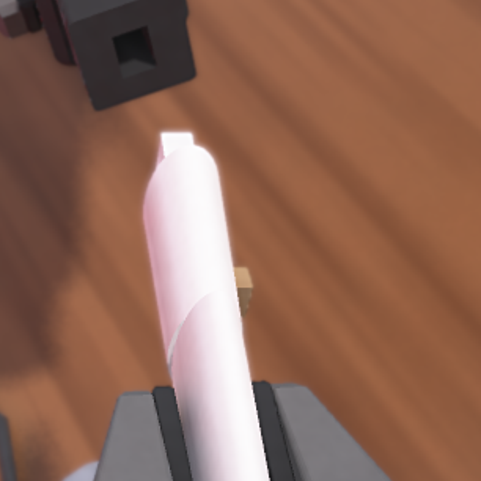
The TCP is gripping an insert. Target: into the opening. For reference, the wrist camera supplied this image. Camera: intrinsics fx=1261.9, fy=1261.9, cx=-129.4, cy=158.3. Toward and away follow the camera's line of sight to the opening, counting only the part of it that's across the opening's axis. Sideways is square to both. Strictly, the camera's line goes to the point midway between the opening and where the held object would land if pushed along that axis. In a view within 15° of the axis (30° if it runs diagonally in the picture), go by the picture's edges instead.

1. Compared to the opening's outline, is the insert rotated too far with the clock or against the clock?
with

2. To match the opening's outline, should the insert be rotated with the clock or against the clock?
against

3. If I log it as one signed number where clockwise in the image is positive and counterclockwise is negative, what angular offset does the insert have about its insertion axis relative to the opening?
16°

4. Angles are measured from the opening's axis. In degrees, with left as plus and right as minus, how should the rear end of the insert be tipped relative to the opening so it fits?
-10°

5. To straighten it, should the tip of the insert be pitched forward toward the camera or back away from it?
The tip should be pitched forward toward the camera.

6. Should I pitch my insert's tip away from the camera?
No.

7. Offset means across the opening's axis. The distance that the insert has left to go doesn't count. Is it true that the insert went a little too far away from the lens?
Yes

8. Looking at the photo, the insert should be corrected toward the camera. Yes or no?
Yes

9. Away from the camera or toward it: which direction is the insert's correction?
Toward the camera.
